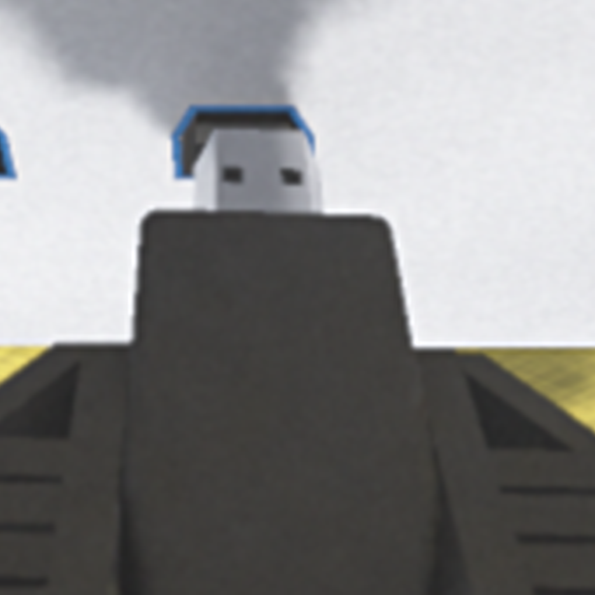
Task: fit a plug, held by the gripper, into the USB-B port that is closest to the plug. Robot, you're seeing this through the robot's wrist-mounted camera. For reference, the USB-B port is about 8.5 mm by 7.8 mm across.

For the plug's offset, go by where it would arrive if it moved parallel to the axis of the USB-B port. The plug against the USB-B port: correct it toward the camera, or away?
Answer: away

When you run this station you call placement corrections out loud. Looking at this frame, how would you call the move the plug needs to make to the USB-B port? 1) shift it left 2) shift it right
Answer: 1

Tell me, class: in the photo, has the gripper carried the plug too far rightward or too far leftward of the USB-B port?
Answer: It has carried it too far rightward.

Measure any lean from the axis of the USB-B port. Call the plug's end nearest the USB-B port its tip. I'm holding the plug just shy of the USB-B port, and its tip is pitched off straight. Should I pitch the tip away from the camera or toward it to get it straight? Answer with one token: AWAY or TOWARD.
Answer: TOWARD
